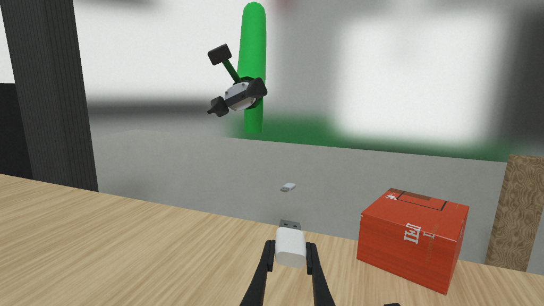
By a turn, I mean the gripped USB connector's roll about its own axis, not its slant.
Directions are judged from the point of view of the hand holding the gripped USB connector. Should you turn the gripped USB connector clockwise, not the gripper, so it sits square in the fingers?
no
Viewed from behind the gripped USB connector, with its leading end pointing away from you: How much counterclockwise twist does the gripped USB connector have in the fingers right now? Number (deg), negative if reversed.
-9
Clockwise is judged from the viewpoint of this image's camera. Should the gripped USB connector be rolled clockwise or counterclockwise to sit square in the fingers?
counterclockwise
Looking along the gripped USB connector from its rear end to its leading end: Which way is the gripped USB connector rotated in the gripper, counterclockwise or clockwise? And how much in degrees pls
clockwise, 9°
